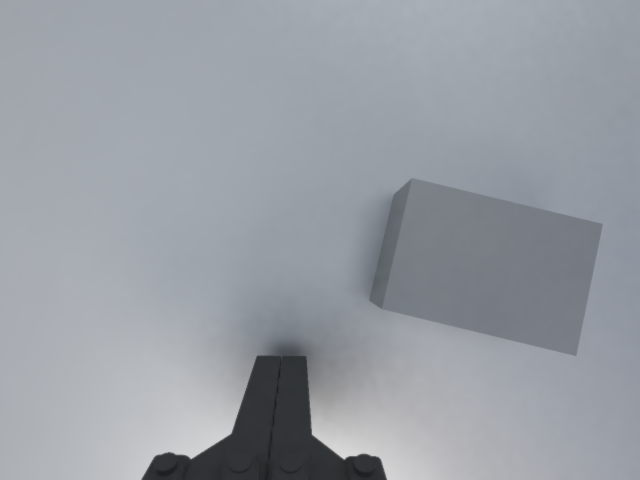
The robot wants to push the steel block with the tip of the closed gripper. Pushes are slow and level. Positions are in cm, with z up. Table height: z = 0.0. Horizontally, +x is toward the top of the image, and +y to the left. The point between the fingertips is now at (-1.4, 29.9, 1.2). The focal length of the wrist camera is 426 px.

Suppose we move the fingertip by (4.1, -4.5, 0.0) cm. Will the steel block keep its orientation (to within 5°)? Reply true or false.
false
